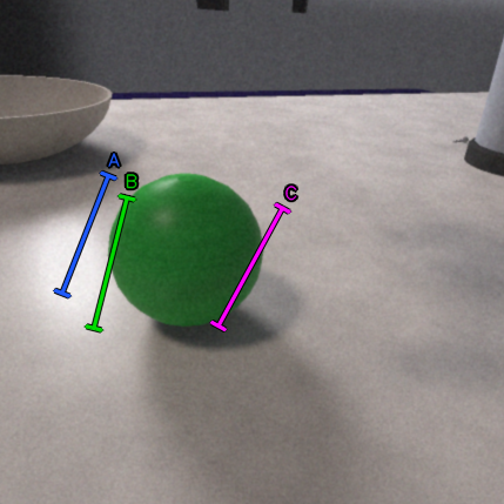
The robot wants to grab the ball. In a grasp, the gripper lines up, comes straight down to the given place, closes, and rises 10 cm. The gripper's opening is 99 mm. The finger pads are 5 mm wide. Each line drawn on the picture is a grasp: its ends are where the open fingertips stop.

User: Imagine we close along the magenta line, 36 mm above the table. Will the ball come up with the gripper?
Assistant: No.
